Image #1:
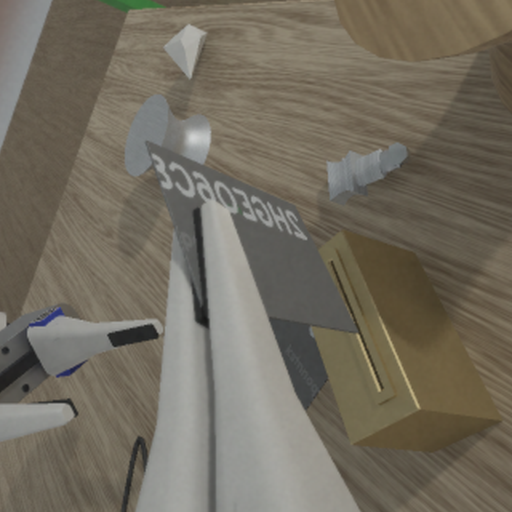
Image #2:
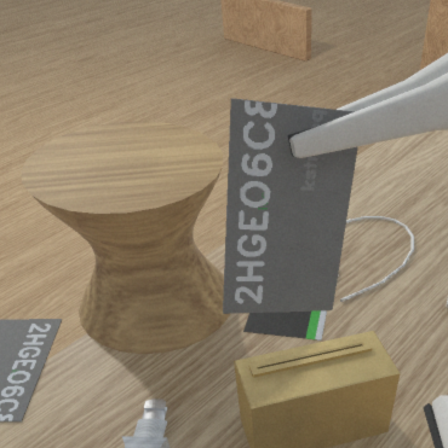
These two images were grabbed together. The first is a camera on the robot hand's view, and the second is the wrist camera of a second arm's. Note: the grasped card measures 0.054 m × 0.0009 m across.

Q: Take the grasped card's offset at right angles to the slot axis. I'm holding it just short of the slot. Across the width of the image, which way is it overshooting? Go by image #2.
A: To the left.
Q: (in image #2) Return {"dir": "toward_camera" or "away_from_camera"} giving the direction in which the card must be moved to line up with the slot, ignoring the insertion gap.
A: {"dir": "toward_camera"}
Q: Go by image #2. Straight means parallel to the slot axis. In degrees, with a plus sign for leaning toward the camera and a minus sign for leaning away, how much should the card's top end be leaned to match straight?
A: +16°
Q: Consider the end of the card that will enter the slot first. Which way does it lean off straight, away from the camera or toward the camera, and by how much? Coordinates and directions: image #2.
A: Toward the camera, 16°
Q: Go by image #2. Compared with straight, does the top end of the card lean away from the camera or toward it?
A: away
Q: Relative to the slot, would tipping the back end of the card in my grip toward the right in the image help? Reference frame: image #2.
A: No
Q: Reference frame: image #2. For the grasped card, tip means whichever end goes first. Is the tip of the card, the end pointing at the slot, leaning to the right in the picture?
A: No
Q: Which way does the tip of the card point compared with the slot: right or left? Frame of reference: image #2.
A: Left
